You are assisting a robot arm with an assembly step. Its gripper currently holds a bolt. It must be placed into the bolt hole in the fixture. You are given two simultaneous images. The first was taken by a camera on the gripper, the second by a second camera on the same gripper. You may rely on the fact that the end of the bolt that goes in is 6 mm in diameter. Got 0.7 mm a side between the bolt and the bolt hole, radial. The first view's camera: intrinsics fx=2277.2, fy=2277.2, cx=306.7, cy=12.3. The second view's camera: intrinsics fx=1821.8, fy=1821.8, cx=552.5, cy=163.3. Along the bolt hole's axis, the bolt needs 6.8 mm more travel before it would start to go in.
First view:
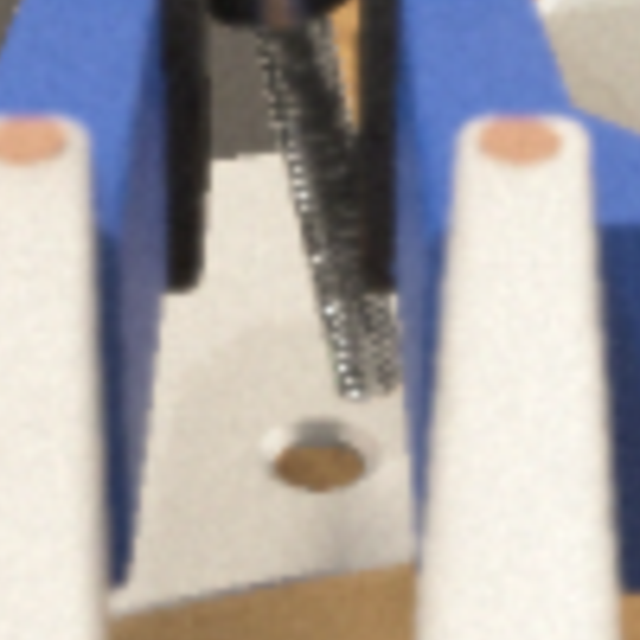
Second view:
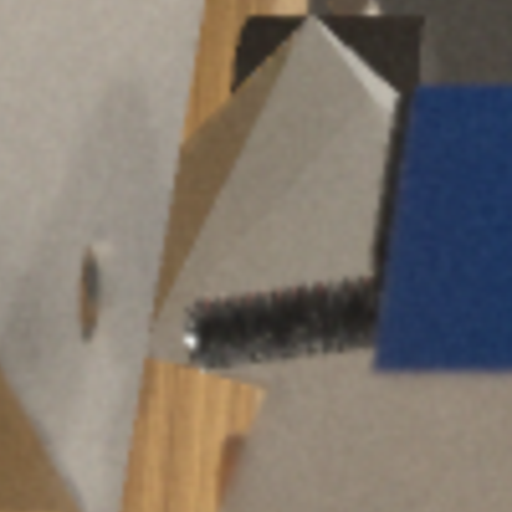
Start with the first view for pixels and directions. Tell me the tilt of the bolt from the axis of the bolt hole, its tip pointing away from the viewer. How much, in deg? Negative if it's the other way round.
0
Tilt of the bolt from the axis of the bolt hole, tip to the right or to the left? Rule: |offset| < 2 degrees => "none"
right
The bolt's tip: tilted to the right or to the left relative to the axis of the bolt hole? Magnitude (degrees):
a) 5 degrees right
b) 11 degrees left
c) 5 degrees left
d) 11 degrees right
d
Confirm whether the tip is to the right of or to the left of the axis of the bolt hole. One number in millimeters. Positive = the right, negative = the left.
+4.1
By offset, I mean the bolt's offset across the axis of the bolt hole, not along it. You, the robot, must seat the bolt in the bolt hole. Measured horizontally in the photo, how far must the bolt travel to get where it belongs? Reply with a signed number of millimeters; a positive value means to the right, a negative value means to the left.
-4.1 mm
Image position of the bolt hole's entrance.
(319, 454)
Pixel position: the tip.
(370, 382)
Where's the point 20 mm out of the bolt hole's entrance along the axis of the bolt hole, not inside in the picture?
(319, 235)
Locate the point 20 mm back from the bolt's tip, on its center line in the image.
(322, 161)
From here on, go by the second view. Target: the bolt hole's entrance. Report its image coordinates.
(98, 295)
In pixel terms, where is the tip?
(196, 335)
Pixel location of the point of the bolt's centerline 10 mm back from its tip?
(321, 317)
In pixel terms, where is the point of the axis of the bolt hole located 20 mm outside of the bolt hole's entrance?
(363, 296)
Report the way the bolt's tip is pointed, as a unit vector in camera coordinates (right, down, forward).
[-0.98, 0.15, 0.15]
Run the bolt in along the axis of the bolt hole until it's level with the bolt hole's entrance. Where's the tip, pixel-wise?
(107, 335)
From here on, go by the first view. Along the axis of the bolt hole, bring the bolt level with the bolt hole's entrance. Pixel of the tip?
(369, 454)
